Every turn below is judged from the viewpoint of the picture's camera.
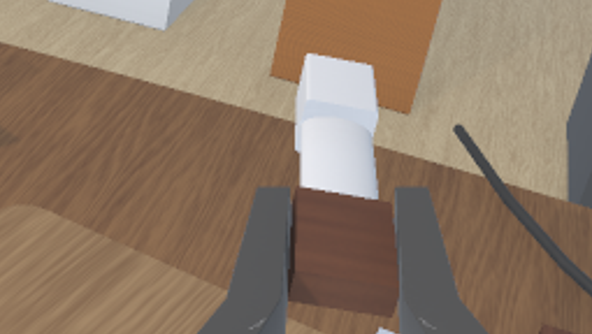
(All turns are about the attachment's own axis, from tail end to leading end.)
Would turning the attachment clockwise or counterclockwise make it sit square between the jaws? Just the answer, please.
counterclockwise
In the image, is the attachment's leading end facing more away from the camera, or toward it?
away
